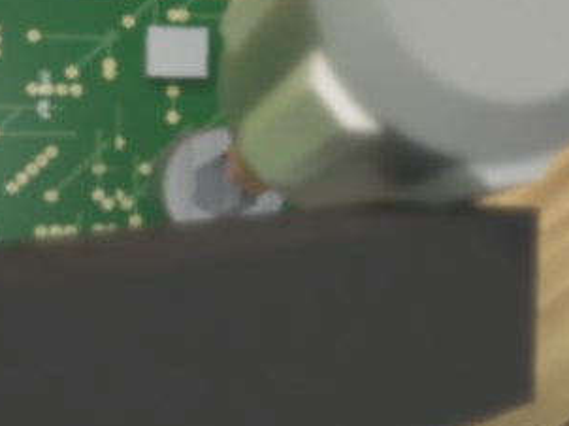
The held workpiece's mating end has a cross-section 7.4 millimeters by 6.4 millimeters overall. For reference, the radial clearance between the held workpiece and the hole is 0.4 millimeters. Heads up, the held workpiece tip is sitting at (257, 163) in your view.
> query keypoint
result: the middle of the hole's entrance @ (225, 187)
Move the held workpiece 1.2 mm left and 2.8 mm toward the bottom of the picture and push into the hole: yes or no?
No. Tilt the held workpiece's rear end 3° right and 8° toward the bottom of the picture, pivoting on its tip. Then make that move, and guide it straight in.
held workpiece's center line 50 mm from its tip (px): (354, 89)
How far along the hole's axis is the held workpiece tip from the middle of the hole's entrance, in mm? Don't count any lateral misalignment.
Unclear from nearly end-on: roughly 0 to 15 mm. A side view would help.
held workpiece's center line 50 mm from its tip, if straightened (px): (392, 170)
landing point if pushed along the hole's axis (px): (236, 162)
